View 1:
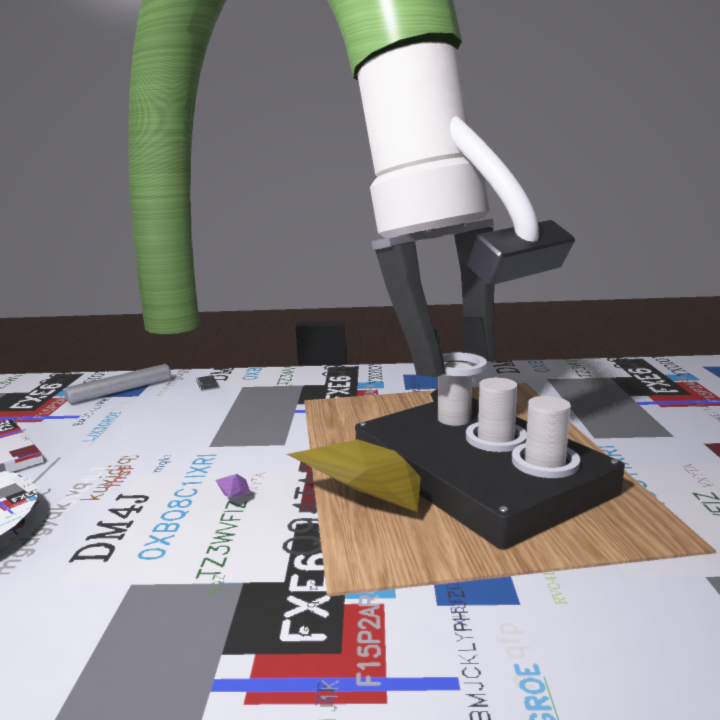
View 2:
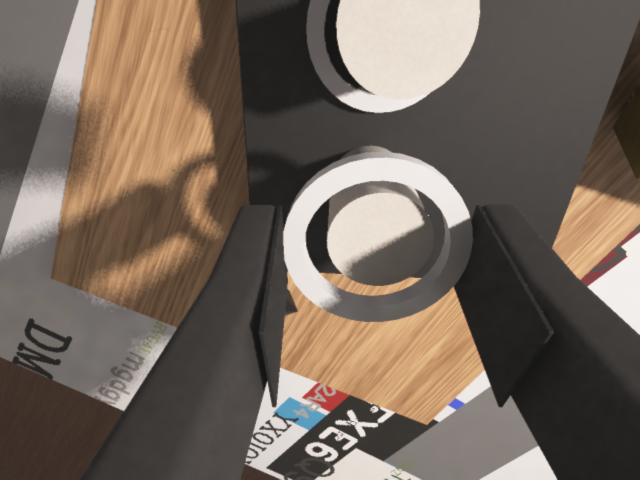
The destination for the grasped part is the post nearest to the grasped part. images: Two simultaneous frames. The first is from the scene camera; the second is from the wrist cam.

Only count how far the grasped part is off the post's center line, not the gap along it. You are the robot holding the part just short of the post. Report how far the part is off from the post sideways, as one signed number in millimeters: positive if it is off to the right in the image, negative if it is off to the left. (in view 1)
+1.6 mm
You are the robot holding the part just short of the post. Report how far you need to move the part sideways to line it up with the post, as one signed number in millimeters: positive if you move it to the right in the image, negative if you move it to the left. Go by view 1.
-1.6 mm
